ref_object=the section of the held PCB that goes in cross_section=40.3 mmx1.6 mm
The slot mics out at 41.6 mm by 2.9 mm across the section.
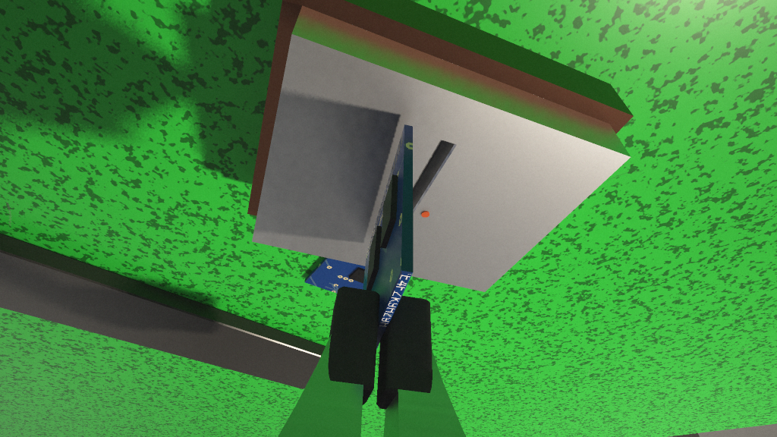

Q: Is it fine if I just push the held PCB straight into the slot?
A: Not yet. Swing the held PCB's back end 2° right, pivoting on its leading end. Roll it 8° clockwise, as seen from its back end. Move the held PCB 5.1 mm right and 6.4 mm away from the camera. Then push it straight in.
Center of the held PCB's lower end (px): [385, 199]
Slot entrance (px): [407, 208]
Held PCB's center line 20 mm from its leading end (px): [381, 273]
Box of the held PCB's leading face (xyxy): [366, 124, 412, 253]
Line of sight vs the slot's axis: 47°
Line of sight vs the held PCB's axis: 44°
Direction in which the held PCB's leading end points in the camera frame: [0.05, -0.74, 0.67]
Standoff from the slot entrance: 3.0 mm
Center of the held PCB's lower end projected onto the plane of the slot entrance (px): [385, 190]
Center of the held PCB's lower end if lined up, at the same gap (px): [408, 218]
